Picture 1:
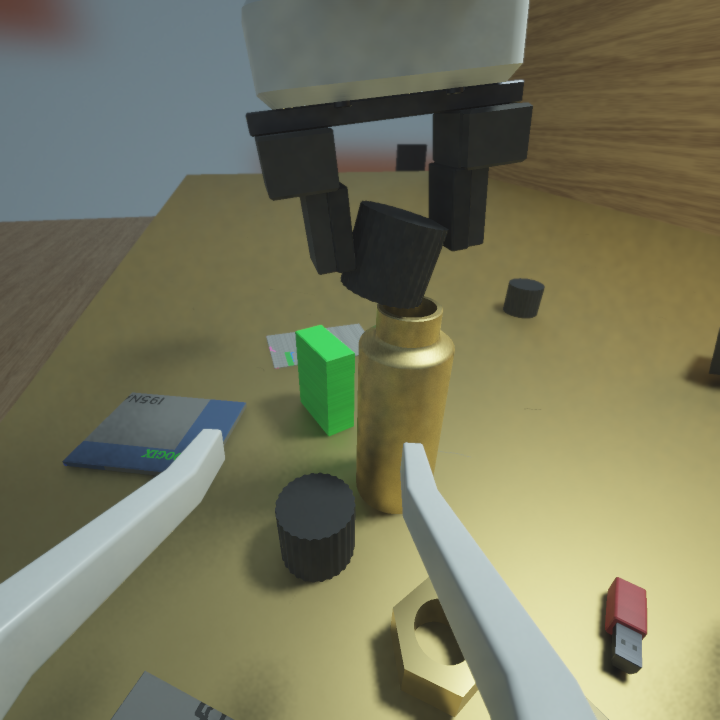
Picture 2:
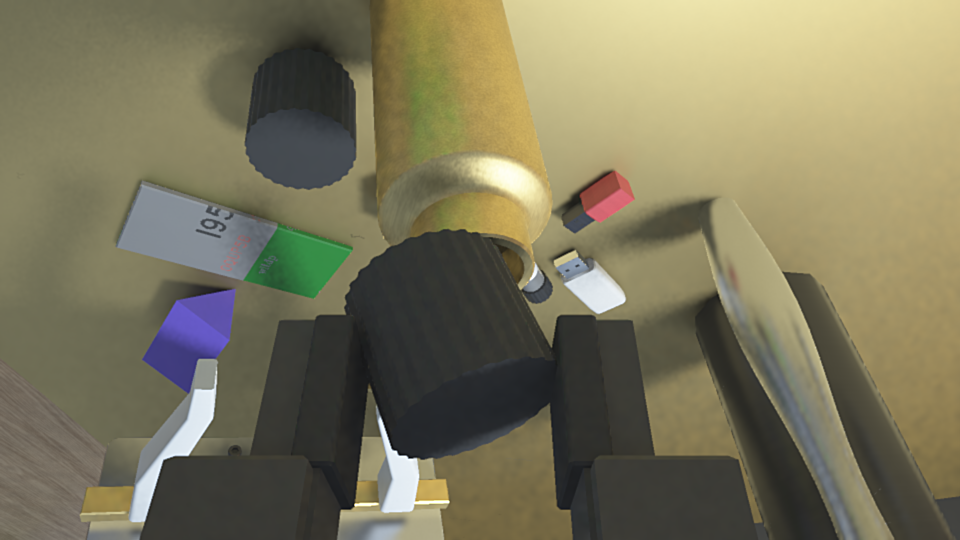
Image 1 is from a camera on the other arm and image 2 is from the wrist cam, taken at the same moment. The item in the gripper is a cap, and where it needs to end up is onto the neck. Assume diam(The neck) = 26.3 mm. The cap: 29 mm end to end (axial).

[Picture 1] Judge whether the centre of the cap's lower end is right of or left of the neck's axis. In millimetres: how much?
left, 11.8 mm
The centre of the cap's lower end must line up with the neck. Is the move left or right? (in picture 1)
right
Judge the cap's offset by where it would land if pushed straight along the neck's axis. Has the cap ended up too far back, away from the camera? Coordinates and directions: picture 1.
Yes
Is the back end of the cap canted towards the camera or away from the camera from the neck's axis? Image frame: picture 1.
away
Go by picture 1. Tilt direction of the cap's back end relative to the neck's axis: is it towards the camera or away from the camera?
away
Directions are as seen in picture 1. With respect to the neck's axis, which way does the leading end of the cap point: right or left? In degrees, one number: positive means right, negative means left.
-14
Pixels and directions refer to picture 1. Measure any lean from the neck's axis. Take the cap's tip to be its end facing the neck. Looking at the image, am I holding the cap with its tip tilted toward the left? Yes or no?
Yes
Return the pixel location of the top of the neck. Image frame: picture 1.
[409, 305]
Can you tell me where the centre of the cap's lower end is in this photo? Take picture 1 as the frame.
[380, 290]
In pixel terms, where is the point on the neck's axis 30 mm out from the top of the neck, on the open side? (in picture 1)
[417, 228]
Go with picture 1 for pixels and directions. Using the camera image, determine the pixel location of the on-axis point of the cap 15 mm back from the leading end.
[392, 253]
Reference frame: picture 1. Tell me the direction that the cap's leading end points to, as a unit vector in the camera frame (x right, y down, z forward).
[-0.27, 0.84, 0.46]
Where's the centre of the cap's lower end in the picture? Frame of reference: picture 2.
[425, 286]
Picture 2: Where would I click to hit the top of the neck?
[474, 275]
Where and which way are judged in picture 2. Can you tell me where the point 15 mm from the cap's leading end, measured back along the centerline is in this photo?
[451, 346]
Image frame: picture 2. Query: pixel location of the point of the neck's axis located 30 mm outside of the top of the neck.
[493, 402]
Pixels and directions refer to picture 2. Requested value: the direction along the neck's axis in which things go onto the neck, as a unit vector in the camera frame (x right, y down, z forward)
[-0.12, -0.79, 0.60]
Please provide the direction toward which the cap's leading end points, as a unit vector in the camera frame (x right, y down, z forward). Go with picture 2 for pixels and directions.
[-0.37, -0.75, 0.55]
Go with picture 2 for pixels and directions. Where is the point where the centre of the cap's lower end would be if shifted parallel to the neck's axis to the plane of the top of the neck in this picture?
[423, 265]
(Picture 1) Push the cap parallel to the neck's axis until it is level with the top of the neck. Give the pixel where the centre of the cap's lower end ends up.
[380, 303]
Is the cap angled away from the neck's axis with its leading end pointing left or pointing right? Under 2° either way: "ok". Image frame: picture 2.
left
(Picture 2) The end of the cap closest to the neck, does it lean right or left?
It leans left.
